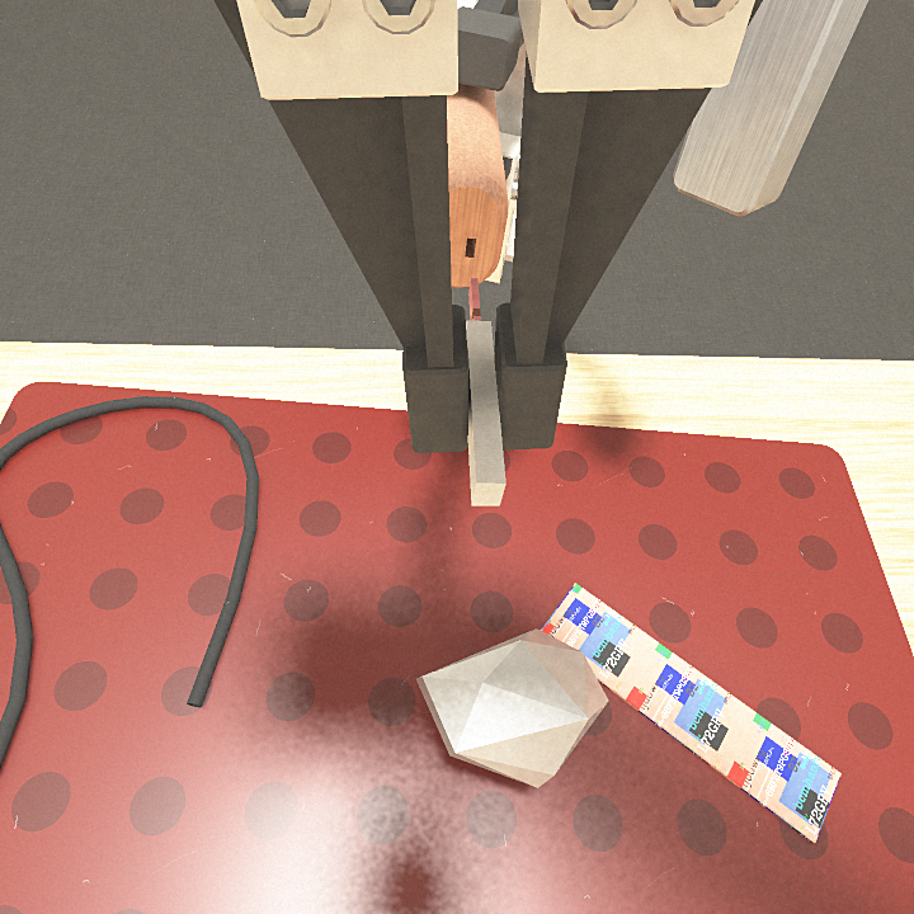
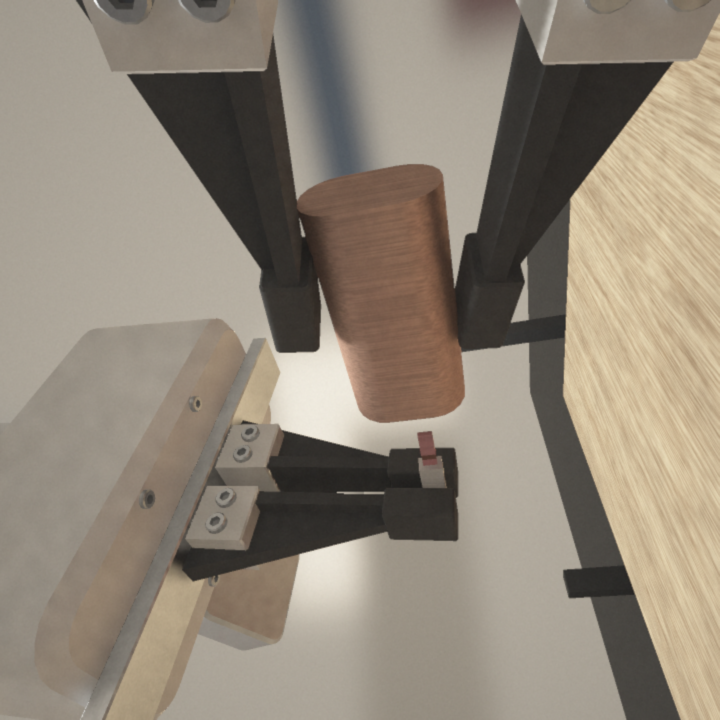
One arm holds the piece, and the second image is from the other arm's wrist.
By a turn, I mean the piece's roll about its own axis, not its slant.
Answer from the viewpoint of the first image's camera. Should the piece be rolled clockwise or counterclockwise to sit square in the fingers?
counterclockwise
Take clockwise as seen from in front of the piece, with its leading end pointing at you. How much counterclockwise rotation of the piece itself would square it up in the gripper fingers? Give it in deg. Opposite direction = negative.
-6.1
